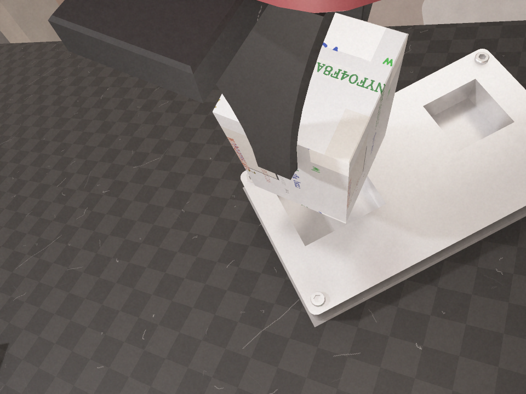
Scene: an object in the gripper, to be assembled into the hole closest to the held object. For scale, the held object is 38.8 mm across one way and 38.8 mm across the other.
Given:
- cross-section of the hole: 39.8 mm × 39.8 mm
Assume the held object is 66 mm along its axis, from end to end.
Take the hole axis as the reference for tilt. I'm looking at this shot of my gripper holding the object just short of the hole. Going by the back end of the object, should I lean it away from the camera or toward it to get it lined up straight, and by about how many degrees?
Away from the camera, 7°

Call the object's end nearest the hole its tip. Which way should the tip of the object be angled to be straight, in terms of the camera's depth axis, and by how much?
Toward the camera, 7°
